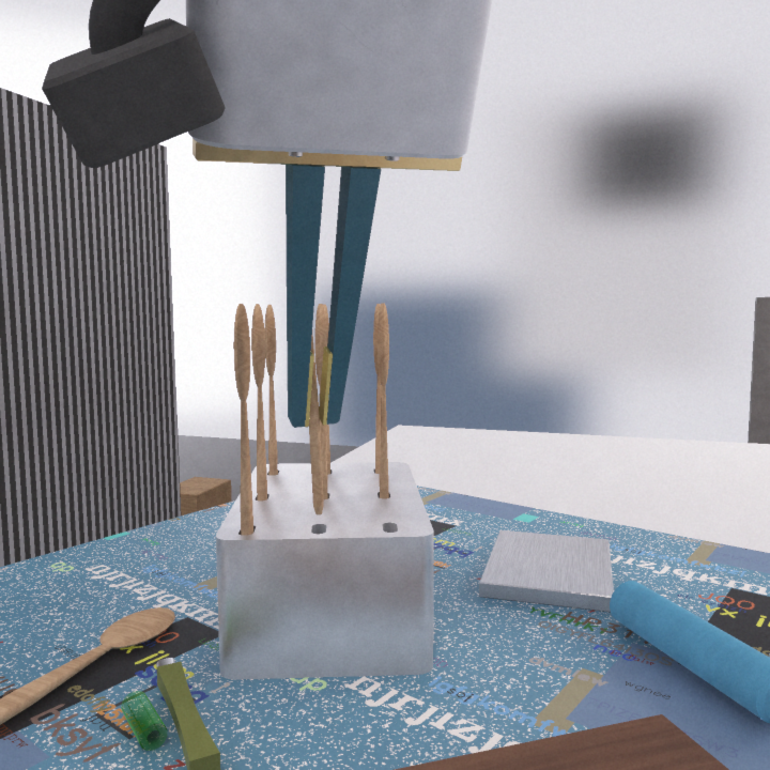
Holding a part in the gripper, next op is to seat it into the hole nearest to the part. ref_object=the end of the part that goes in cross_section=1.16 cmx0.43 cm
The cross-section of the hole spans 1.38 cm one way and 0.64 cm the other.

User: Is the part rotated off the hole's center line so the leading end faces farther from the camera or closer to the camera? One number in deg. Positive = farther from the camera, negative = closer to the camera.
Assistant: -1
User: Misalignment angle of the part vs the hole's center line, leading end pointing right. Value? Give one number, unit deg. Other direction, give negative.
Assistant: 2
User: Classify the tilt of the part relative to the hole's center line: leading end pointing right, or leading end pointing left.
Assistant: right
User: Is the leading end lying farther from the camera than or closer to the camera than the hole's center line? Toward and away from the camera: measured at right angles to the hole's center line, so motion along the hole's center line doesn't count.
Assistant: closer
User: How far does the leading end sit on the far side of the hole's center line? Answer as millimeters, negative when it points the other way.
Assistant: -5
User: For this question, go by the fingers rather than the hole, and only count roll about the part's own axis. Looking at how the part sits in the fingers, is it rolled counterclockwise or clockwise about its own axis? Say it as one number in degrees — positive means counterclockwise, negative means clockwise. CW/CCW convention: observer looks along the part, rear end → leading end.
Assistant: -18
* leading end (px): (319, 512)
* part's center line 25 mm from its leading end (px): (315, 454)
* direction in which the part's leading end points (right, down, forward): [0.05, 0.99, 0.09]
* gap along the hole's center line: 9 mm
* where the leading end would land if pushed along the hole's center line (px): (319, 532)
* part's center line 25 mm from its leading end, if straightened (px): (318, 455)
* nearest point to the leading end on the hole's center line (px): (318, 509)
